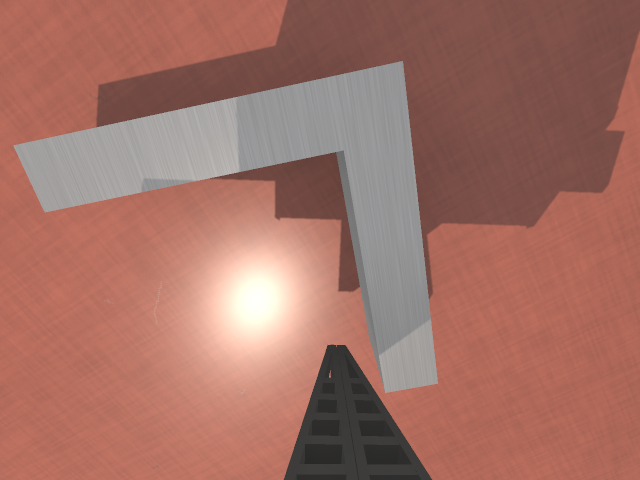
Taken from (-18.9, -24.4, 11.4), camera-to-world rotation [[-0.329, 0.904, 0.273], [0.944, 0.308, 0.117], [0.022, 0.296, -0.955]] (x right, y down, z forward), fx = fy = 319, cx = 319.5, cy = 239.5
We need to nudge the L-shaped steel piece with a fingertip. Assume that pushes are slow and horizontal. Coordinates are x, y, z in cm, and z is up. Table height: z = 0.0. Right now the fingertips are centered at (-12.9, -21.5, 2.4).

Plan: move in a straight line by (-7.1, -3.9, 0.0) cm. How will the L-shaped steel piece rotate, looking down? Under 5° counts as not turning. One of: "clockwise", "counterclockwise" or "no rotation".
no rotation
